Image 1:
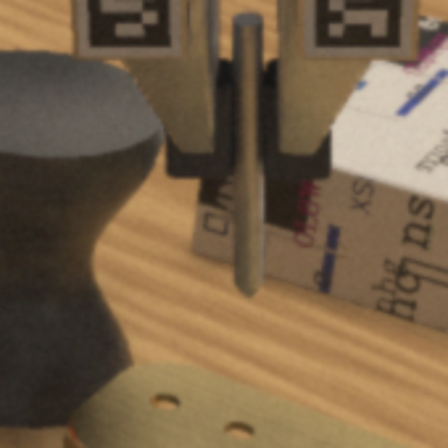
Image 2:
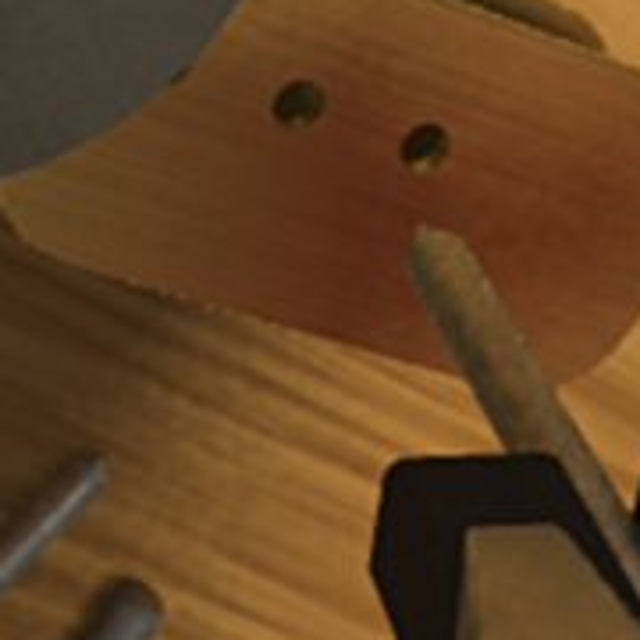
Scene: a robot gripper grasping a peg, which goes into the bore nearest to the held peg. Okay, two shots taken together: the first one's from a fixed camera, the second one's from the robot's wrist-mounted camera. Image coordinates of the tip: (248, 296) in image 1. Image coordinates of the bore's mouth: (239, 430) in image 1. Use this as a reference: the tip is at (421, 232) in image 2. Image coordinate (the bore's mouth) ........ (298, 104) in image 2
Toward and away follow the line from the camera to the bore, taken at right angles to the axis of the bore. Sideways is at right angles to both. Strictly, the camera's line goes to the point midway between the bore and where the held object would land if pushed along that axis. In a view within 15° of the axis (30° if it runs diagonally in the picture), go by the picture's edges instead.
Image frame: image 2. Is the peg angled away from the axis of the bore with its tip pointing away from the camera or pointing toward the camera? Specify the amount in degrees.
0.0°
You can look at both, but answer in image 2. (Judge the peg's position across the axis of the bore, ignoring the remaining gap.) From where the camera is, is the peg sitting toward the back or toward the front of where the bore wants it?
front
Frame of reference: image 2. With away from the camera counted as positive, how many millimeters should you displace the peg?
3 mm
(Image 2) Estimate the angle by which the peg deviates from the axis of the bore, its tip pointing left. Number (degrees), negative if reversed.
-8.8
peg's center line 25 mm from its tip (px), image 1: (248, 168)
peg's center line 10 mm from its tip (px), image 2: (477, 329)
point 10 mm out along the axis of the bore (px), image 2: (349, 163)
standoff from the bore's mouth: 24 mm
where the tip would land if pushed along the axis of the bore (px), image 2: (284, 77)
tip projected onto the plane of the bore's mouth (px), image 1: (230, 419)
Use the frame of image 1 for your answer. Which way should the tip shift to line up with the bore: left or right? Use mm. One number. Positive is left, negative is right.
-2
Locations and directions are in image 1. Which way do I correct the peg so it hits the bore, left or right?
right
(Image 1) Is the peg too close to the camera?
No.
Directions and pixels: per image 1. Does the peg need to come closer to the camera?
Yes.
